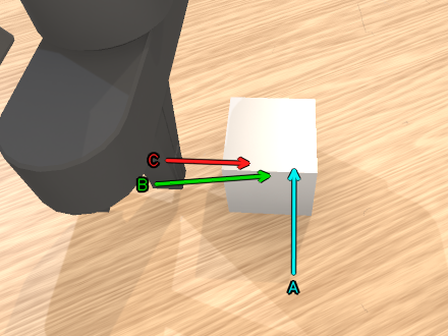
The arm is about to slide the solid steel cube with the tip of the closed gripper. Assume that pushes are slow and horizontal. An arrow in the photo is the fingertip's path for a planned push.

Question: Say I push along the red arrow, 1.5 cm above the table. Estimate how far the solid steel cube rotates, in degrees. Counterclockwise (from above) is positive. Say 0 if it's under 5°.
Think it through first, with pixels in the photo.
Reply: The push goes from (167, 160) to (247, 163).
In the photo, it goes mostly right.
The center of mass is at (271, 156). Projected to the push's height, it's at (271, 164).
The push's line passes through the center of mass.
Pushing right, through the center of mass, slides it with almost no turn.
Answer: 0
